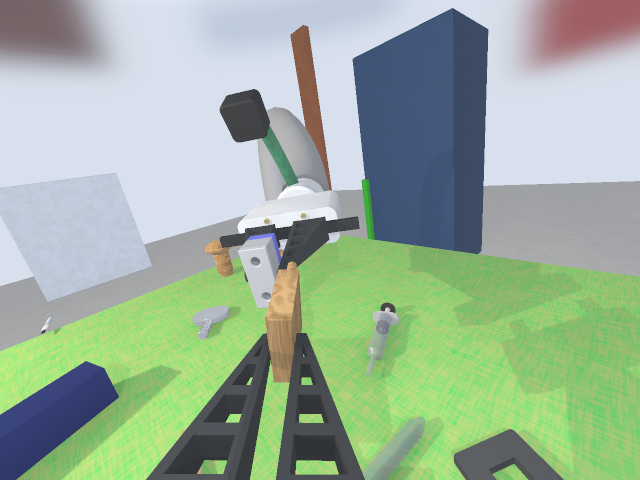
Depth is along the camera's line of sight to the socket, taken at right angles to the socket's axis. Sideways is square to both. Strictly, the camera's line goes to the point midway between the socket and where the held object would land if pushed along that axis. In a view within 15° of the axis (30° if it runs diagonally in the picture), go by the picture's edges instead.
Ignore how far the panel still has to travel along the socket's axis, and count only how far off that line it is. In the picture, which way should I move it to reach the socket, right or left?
left
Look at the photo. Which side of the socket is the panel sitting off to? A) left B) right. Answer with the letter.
B
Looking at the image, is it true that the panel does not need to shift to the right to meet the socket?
Yes
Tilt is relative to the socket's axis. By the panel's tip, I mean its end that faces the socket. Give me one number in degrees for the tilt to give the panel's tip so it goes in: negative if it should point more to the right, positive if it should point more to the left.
-4.9°
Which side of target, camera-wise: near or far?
Near.
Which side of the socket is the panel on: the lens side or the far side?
the lens side
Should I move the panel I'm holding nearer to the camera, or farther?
I should move it farther.
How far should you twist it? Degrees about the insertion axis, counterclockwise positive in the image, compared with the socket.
+10.1
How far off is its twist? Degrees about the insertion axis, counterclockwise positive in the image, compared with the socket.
-10.1
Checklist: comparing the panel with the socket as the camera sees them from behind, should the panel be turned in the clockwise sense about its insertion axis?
No
